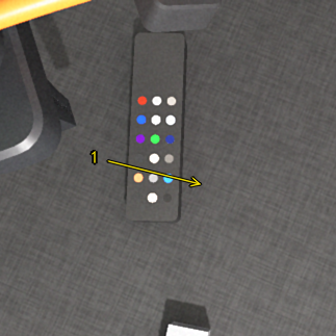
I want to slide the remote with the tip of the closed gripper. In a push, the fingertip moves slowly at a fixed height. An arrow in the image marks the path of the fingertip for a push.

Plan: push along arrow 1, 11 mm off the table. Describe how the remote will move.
It slides, and turns counterclockwise by about 40° (seen from above).
